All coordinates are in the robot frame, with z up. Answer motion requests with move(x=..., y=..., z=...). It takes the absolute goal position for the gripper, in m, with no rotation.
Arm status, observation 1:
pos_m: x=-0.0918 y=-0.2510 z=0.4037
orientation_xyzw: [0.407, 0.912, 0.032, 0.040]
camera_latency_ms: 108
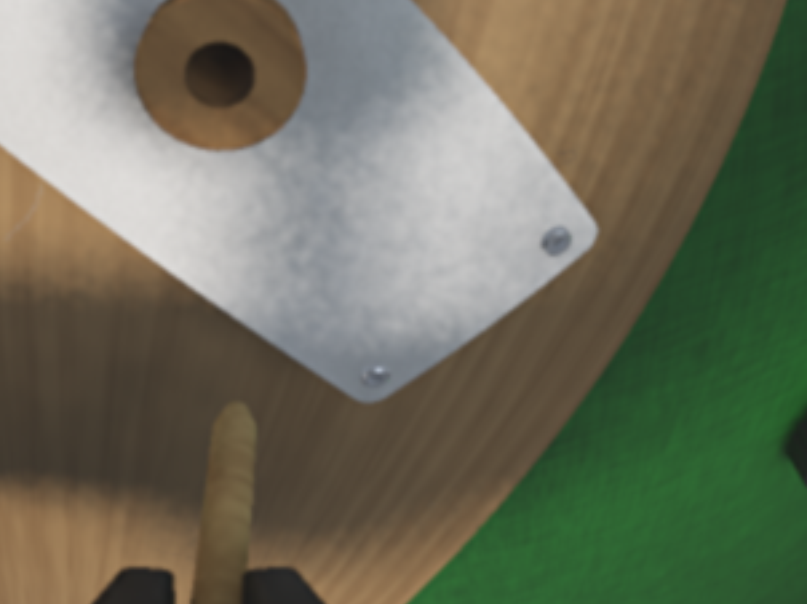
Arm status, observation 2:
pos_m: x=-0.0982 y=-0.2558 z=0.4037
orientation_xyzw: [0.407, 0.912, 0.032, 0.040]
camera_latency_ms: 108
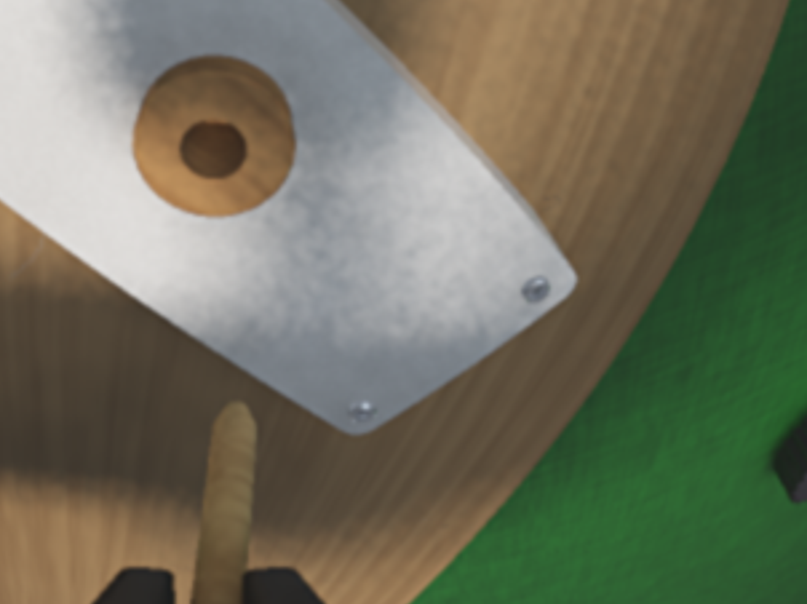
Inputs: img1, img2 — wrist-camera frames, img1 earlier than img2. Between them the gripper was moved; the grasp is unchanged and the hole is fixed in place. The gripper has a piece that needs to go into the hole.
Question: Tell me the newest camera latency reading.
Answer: 108 ms
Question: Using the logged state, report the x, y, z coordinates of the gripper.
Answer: x=-0.0982 y=-0.2558 z=0.4037
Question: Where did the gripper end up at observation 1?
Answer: x=-0.0918 y=-0.2510 z=0.4037
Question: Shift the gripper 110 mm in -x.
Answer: move(x=-0.2082, y=-0.2558, z=0.4037)
